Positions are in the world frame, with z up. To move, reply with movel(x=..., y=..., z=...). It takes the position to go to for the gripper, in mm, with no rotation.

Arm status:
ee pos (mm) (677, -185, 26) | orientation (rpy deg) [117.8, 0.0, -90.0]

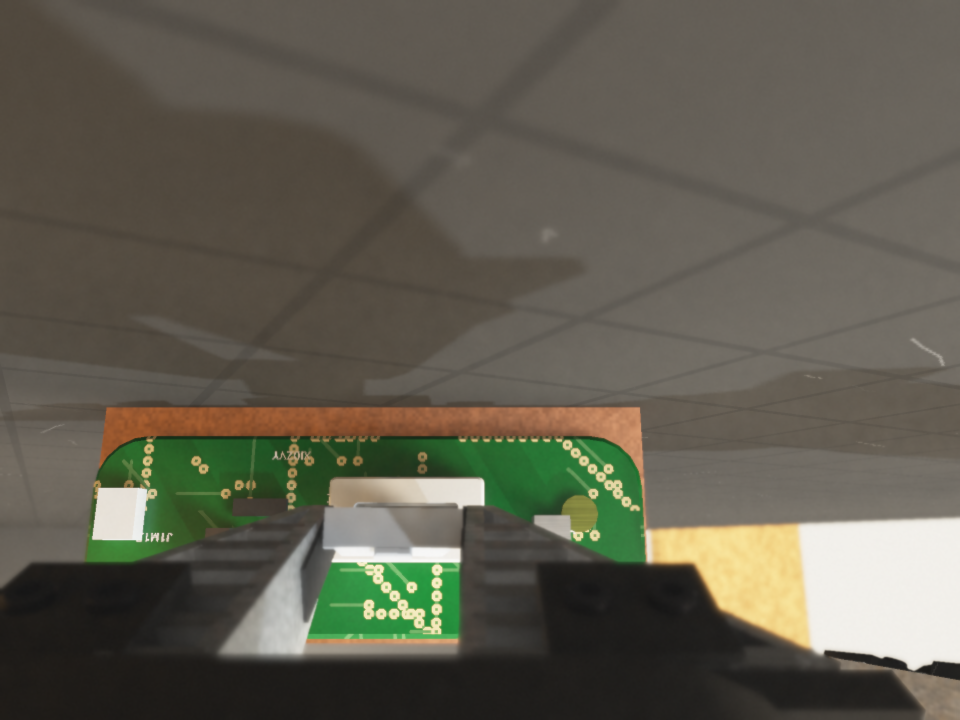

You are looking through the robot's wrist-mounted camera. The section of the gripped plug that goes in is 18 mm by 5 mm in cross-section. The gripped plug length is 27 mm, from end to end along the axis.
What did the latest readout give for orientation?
[117.8, 0.0, -90.0]
